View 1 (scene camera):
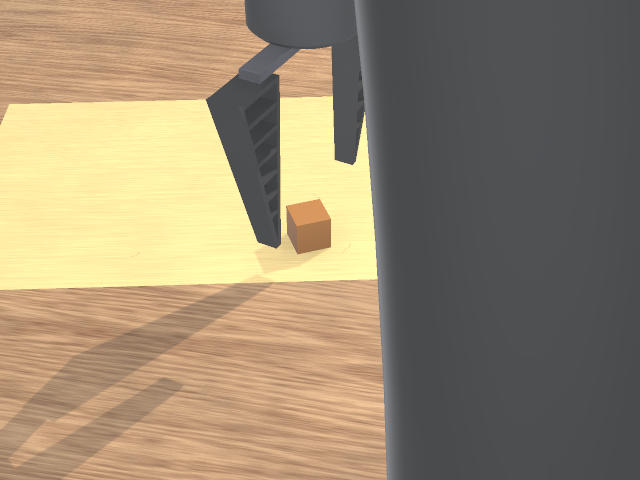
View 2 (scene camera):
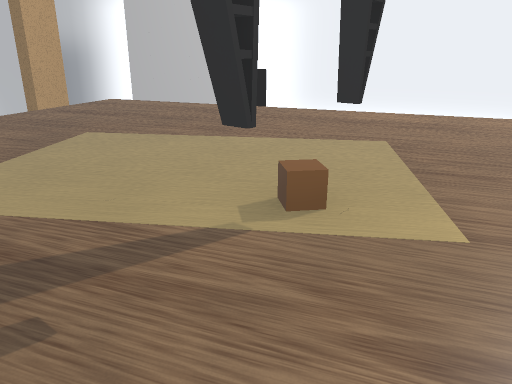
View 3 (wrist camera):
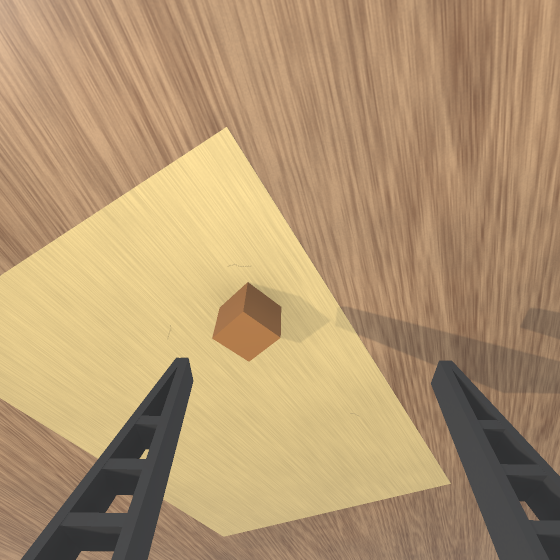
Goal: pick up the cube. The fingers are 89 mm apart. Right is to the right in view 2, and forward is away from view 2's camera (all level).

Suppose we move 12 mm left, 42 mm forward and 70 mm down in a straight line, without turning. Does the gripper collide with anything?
Yes
